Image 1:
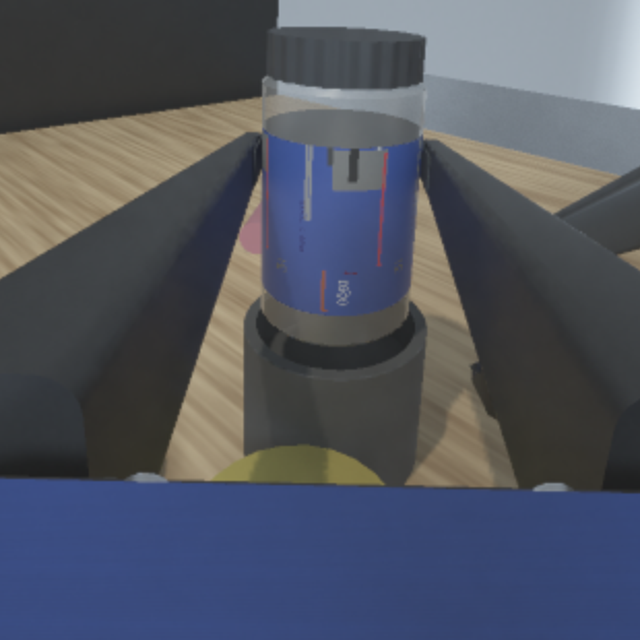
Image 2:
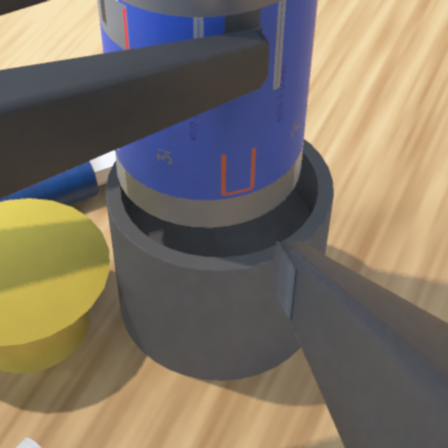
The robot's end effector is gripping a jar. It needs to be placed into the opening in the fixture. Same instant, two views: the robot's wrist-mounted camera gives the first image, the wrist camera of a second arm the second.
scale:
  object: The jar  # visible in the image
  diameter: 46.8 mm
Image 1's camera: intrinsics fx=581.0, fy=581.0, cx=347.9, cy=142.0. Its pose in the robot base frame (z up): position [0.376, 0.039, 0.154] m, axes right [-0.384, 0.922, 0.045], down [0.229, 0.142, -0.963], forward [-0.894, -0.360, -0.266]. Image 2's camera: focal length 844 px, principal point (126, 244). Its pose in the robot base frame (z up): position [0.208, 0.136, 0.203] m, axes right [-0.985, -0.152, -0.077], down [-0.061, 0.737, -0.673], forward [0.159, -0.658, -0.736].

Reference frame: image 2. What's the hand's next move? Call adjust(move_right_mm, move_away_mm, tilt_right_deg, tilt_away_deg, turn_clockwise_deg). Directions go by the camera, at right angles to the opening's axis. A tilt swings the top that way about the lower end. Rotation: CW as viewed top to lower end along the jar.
adjust(2.7, 0.4, 0, 0, 0)
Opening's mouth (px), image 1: (335, 319)
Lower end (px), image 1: (335, 306)
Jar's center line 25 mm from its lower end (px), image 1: (338, 234)
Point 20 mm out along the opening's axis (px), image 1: (338, 263)
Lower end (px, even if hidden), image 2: (207, 166)
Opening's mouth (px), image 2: (218, 183)
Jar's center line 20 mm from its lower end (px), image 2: (207, 105)
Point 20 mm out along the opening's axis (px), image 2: (218, 124)
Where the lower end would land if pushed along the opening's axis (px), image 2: (207, 184)
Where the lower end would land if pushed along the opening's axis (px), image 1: (334, 323)
